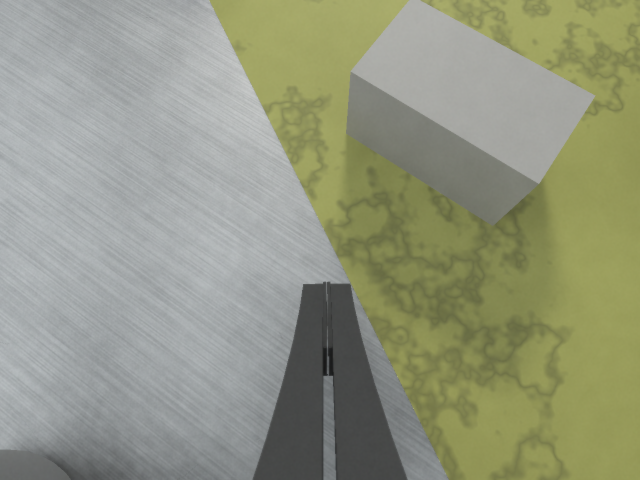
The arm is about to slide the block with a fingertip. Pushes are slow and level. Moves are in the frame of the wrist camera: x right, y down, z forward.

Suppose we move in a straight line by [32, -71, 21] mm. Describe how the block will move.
It slides, and turns clockwise by about 40° (seen from above).
